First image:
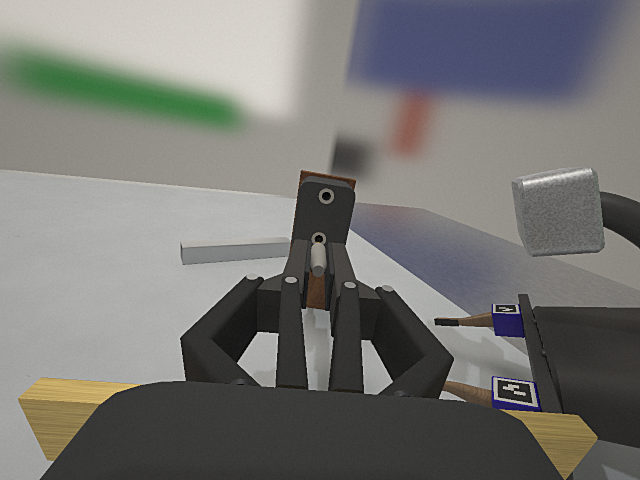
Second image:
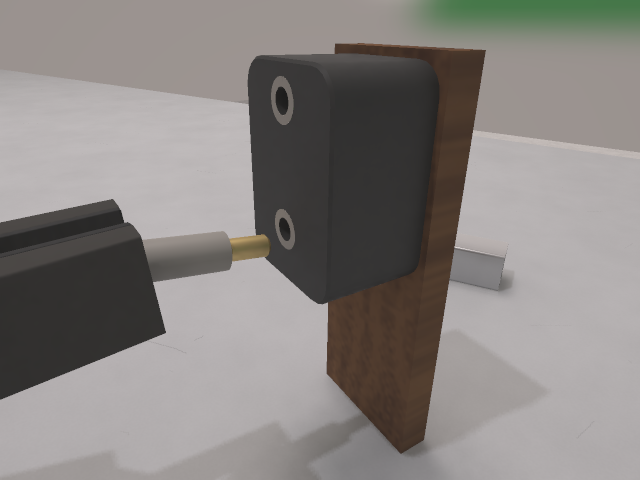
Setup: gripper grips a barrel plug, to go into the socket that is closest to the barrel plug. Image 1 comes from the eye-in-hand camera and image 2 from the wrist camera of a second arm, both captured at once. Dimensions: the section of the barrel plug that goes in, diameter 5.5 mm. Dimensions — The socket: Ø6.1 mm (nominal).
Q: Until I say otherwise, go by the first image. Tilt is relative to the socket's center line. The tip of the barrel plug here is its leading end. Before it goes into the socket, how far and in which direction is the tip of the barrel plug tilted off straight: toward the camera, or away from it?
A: 6.3° away from the camera

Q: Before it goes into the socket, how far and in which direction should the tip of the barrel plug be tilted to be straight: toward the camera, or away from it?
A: 6.3° toward the camera

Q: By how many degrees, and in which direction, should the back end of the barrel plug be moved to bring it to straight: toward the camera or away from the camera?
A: 6.3°, away from the camera

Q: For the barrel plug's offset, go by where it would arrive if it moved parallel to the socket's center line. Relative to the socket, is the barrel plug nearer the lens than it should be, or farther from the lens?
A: Farther

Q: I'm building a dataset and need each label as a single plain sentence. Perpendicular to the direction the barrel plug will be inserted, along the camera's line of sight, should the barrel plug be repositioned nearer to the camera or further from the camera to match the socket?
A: It should be repositioned nearer to the camera.
